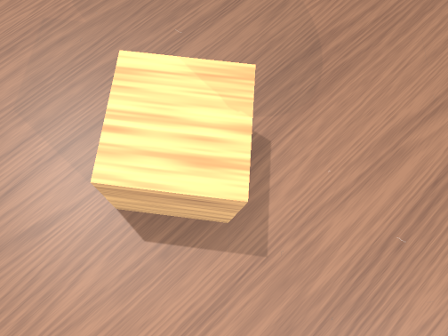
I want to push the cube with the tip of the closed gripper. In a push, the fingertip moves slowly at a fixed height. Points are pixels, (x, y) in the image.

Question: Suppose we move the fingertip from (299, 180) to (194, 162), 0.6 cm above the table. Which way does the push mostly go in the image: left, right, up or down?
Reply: left

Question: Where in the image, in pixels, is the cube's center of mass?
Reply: (178, 144)

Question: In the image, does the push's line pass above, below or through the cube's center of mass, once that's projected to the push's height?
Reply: Through it

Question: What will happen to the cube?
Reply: It slides along with almost no turn.
